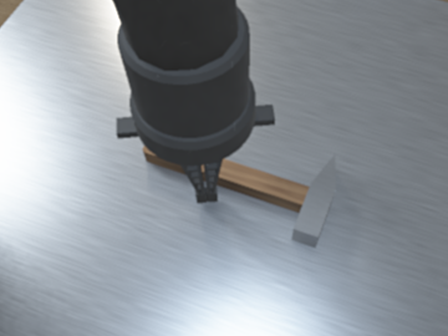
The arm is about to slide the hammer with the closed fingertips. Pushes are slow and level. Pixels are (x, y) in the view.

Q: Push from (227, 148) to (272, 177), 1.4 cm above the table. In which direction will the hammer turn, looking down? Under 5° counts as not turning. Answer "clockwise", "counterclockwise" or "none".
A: counterclockwise
